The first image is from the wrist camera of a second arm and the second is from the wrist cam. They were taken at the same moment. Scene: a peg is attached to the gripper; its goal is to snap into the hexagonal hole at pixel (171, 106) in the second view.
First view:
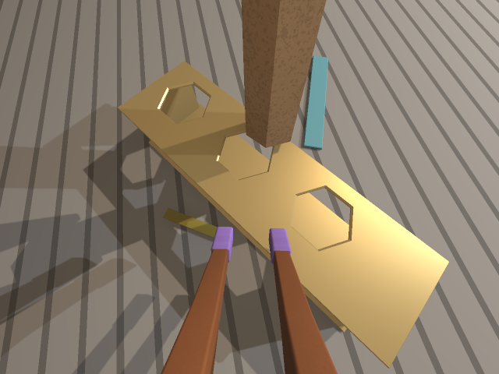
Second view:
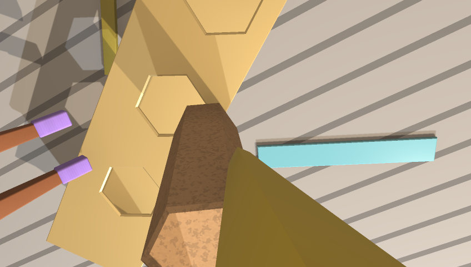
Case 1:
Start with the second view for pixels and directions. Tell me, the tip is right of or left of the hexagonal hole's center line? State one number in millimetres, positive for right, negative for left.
+19

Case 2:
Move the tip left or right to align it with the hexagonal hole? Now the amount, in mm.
19 mm left

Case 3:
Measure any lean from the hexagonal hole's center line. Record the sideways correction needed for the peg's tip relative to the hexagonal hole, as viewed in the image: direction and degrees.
Right, 9°

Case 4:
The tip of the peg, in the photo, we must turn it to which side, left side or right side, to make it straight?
right

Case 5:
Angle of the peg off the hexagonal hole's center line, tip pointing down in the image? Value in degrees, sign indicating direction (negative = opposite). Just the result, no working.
+3

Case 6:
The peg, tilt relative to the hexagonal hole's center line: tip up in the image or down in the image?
down

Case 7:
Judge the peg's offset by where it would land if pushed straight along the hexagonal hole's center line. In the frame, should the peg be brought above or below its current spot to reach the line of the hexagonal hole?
Above

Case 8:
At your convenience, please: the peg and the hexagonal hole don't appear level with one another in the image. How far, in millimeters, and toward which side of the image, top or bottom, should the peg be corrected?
Toward the top, 12 mm

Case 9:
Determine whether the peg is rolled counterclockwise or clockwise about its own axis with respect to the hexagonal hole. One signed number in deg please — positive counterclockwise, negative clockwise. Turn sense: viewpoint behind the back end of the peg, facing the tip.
+1
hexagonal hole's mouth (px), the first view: (245, 152)
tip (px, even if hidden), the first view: (269, 130)
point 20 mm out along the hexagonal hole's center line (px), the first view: (245, 135)
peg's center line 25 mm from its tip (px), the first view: (273, 98)
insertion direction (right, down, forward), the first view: [0.01, 0.33, 0.94]
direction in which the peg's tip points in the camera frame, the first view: [0.01, 0.49, 0.87]
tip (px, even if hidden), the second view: (205, 129)
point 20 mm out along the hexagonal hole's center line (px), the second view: (161, 118)
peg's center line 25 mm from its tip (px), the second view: (205, 146)
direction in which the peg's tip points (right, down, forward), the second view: [-0.08, -0.33, 0.94]
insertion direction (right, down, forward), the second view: [0.08, -0.37, 0.92]
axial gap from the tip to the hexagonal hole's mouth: 4 mm
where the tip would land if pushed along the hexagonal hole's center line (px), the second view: (206, 127)
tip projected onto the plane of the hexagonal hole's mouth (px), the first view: (269, 133)
